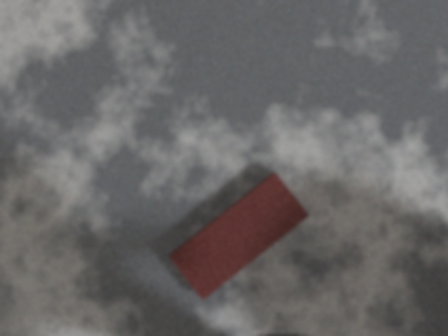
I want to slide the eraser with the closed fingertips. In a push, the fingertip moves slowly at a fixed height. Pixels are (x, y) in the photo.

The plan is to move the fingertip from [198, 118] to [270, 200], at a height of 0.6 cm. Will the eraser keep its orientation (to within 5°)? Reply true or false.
false
